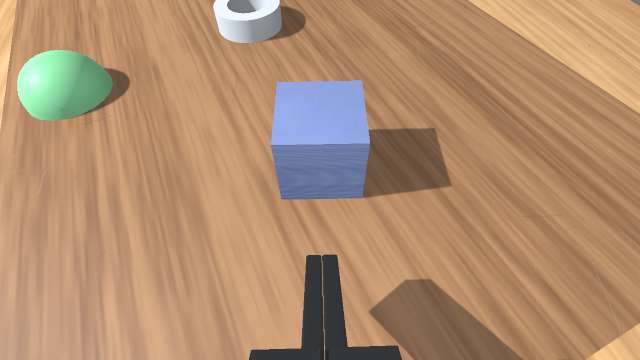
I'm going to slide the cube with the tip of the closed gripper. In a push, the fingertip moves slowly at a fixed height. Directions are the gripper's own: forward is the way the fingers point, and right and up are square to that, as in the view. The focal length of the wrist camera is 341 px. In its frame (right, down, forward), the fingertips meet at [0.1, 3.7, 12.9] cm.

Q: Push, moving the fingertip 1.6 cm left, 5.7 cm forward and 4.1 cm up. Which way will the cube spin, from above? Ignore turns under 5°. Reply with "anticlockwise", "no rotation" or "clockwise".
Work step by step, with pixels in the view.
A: The push goes from [322, 278] to [286, 143].
In the view, it goes mostly up.
The center of mass is at [320, 141]. Projected to the push's height, it's at [320, 129].
The push's line passes left of the center of mass.
Pushing up, left of the center of mass, turns it clockwise.
Answer: clockwise
